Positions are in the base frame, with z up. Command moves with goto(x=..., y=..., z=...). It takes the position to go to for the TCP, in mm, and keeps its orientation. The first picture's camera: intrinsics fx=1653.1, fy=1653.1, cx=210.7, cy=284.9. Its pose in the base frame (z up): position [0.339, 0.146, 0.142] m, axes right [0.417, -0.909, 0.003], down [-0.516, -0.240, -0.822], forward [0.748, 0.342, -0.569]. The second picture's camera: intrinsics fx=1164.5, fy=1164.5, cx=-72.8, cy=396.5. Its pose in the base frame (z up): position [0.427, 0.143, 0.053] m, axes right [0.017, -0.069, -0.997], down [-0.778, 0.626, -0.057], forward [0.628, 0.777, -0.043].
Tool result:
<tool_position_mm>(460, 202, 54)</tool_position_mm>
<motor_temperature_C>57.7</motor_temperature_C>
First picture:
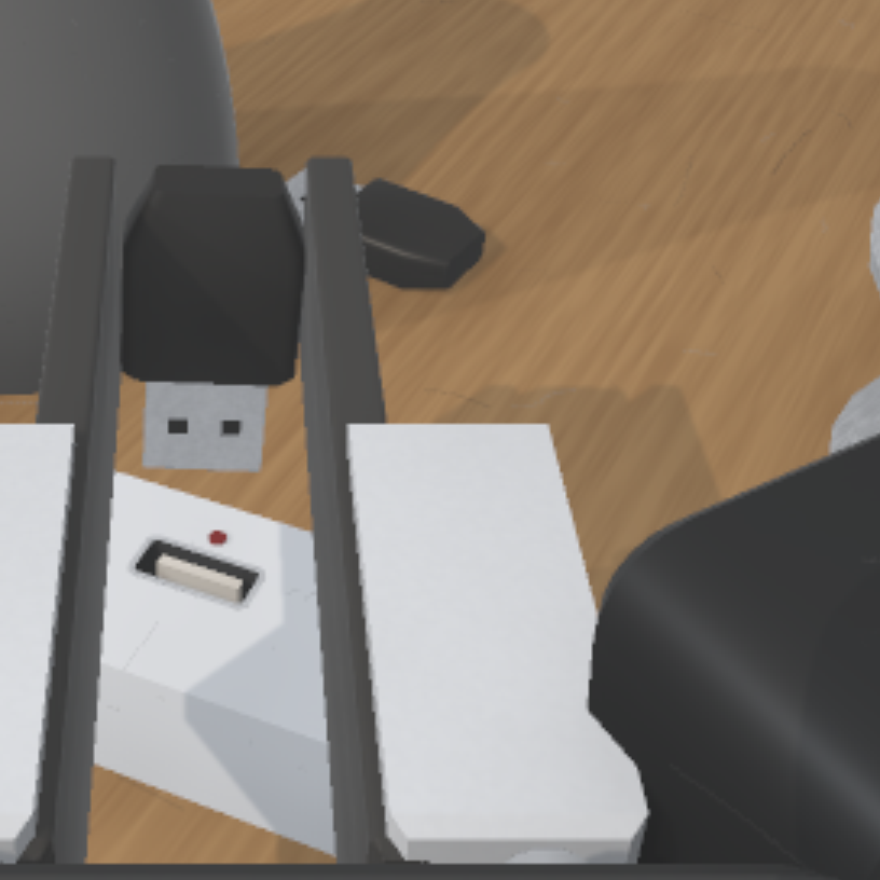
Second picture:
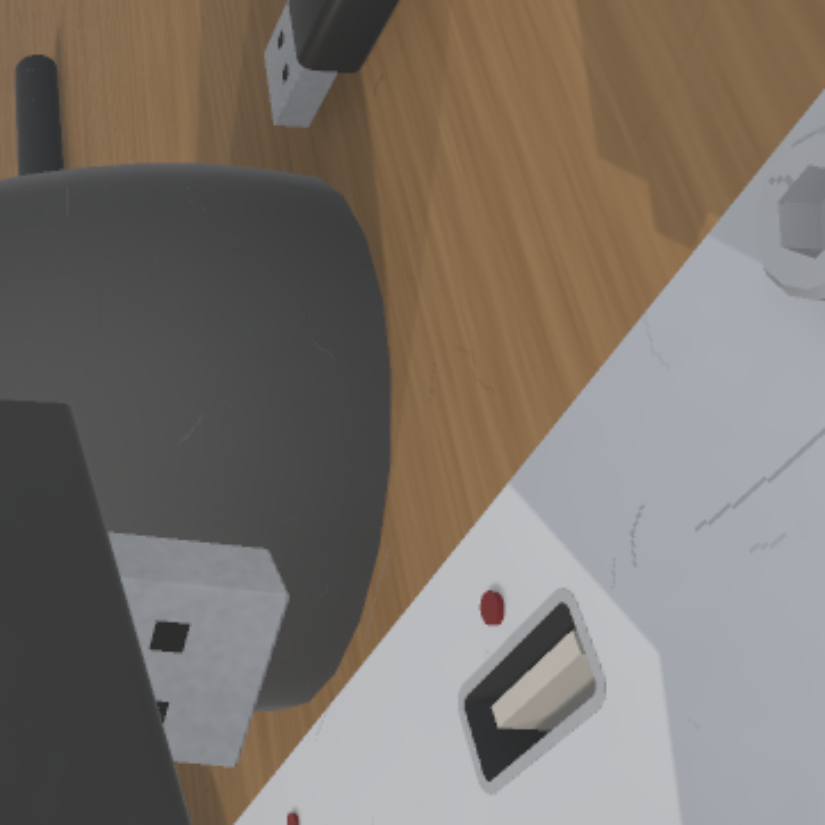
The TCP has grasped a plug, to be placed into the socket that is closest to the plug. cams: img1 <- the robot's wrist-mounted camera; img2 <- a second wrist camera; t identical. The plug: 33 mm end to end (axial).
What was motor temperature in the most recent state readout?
57.7 C

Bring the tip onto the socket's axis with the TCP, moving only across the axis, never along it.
goto(x=459, y=202, z=54)
